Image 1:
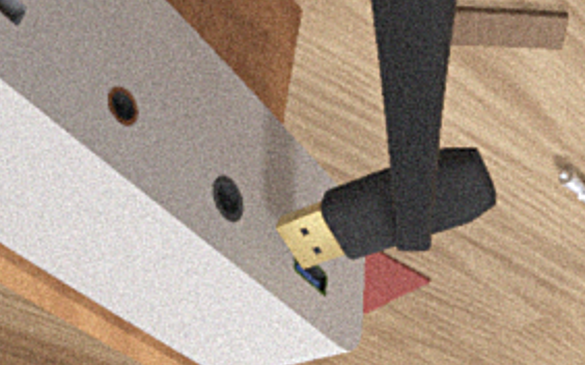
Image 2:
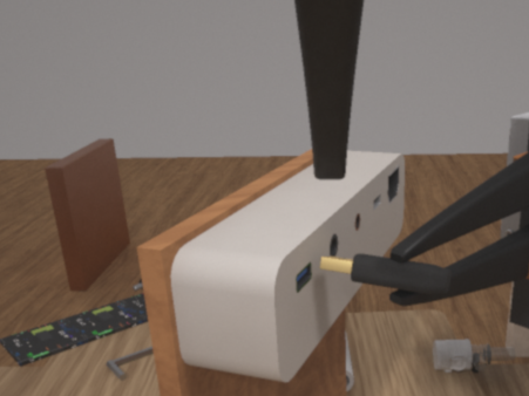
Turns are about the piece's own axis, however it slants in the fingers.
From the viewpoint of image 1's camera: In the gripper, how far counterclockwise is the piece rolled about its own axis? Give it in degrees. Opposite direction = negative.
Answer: -21
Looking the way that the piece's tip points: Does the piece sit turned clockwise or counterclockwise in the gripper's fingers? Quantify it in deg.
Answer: 21 deg clockwise
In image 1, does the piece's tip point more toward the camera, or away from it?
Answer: away
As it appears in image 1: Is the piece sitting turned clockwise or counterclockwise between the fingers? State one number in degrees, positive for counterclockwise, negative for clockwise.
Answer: -21
